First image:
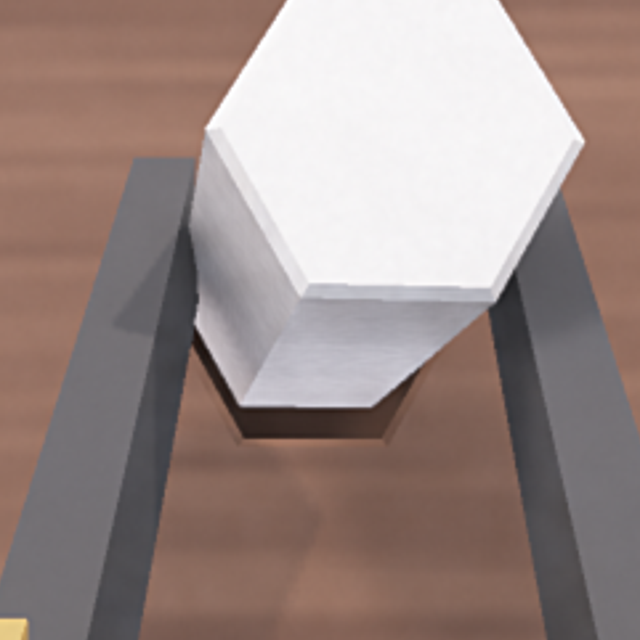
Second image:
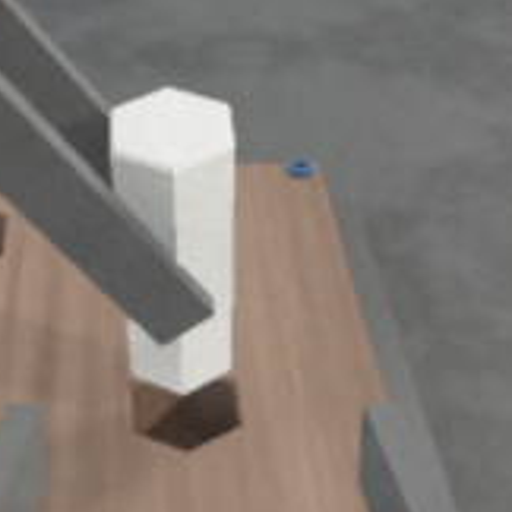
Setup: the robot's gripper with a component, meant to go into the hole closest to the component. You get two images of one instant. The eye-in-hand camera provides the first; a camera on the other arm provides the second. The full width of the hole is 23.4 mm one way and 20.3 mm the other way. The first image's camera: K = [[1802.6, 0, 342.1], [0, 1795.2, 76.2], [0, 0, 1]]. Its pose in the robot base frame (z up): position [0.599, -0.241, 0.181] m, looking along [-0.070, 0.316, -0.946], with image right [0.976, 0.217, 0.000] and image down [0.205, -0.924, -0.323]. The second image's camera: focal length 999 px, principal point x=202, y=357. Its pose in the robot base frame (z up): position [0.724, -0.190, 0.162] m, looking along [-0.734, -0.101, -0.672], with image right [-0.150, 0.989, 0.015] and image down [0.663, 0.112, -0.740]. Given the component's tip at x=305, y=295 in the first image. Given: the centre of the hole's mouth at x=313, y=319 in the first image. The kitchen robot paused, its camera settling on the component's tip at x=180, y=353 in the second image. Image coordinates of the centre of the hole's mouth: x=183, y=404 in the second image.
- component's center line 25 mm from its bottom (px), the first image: x=342, y=231
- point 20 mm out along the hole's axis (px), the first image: x=309, y=267
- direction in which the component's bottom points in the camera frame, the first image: [-0.12, 0.29, 0.95]
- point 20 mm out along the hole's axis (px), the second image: x=184, y=325
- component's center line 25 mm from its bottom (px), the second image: x=175, y=253
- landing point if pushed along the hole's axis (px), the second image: x=180, y=403
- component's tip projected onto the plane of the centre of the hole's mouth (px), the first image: x=308, y=327
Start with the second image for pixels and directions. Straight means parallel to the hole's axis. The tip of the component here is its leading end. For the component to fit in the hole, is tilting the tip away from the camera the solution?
No
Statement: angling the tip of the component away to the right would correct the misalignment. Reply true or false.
false
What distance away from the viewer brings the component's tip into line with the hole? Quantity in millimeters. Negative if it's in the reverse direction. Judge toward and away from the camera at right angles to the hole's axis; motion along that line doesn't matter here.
-0.4
